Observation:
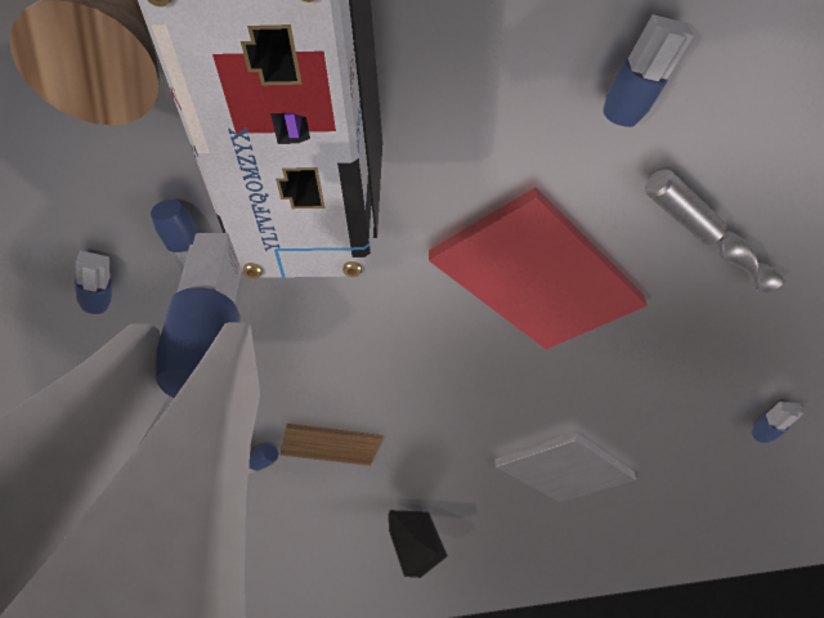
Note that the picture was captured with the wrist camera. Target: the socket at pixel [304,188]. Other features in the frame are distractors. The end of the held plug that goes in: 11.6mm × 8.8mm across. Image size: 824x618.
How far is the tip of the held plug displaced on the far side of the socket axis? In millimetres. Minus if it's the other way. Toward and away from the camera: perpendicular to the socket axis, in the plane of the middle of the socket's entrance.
-8.5
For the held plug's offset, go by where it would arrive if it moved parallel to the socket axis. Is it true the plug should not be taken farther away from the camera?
No
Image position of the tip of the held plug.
(219, 251)
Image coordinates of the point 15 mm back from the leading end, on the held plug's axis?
(206, 308)
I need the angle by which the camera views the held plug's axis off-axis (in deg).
50
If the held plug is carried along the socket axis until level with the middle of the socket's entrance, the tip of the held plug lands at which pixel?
(244, 148)
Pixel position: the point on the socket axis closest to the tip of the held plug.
(288, 290)
